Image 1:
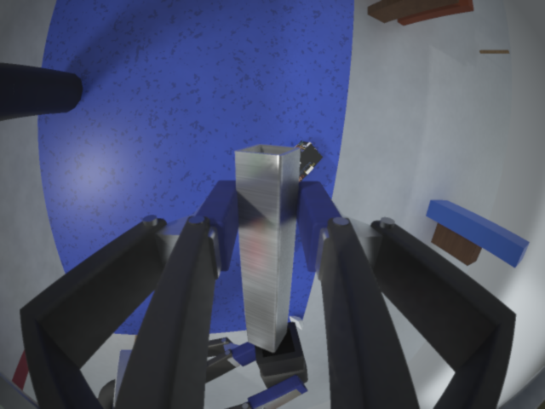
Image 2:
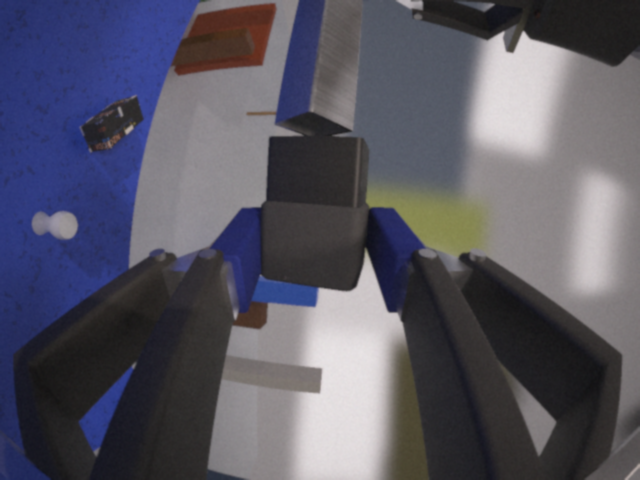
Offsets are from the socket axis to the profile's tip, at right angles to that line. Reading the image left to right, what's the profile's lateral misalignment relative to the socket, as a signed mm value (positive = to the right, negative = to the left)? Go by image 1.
-5.1 mm
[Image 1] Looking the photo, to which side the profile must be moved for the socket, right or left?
Right
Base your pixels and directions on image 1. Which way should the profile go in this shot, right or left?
It should go right.
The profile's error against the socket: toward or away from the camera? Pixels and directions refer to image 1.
Away
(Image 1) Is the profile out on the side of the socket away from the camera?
Yes
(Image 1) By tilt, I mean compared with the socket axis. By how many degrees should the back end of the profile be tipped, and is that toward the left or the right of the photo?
9°, toward the left.
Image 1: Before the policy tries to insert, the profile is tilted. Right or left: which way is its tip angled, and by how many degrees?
Left, 9 degrees
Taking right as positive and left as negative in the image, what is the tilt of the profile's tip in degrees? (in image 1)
-9°
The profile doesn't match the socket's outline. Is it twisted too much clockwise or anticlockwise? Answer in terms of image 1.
clockwise
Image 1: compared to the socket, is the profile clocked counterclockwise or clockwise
clockwise
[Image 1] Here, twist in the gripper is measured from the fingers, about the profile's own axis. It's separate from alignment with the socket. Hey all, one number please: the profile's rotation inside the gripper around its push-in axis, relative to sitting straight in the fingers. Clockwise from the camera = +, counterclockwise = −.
27°
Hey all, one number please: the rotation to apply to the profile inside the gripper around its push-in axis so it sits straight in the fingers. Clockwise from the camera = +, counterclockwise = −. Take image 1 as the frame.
-27°
